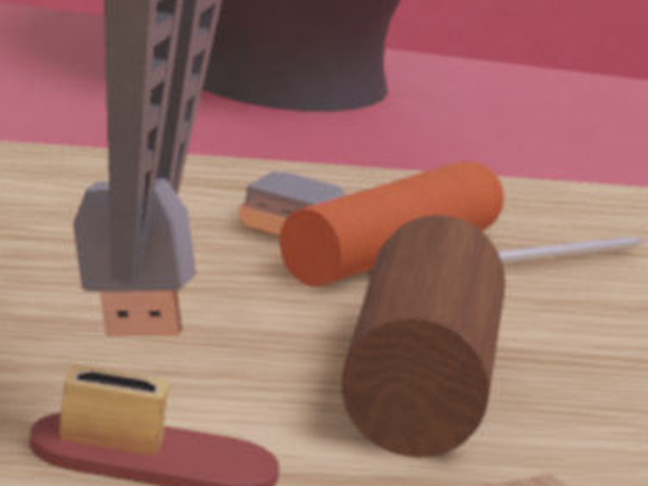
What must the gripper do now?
Tilt the grasped connector's back end 14° to the right and 4° nearer to the camera, pivoting on its tip. Twist it 10° anticlockwise, as seen from its back end. Shift the grasped connector 4 mm to the left and 1 mm nearer to the camera. Then guide it straight in.
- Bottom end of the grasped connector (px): [146, 332]
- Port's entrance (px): [117, 381]
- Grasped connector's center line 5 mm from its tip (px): [142, 305]
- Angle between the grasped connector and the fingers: 14°
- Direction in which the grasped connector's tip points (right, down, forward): [0.13, 0.98, 0.14]
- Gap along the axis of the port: 10 mm
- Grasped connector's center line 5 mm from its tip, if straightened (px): [148, 306]
